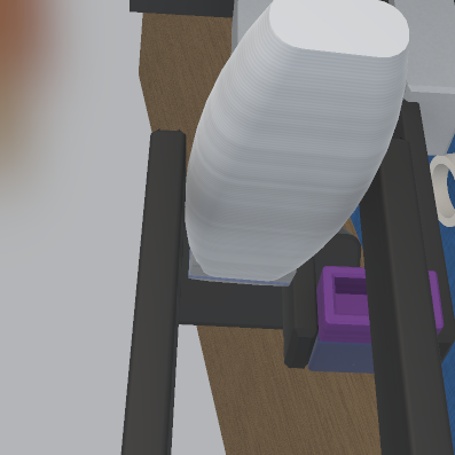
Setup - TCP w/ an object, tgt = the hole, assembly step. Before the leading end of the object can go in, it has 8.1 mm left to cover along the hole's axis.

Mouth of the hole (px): [382, 295]
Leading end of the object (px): [235, 273]
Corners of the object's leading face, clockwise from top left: [209, 261], [260, 265], [260, 285], [209, 281]
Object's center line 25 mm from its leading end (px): [261, 209]
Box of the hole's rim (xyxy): [334, 275, 431, 315]
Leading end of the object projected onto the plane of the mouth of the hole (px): [231, 294]
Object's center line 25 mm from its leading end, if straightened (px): [247, 197]
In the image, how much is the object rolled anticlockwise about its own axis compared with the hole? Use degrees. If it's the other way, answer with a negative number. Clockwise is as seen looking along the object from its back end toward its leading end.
0
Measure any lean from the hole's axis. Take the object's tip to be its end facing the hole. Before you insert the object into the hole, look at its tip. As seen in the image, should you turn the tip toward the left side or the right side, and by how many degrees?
The right side, 6 degrees
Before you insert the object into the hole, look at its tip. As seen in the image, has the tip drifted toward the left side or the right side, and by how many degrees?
The left side, 6 degrees
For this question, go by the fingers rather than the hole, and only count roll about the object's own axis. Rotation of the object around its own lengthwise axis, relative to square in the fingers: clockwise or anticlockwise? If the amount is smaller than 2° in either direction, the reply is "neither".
neither
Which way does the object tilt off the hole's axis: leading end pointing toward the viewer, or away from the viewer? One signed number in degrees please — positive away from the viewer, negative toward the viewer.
3
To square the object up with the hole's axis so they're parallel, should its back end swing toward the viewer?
No
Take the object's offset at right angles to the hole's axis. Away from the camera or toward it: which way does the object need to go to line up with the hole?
away
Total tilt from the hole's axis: 7°
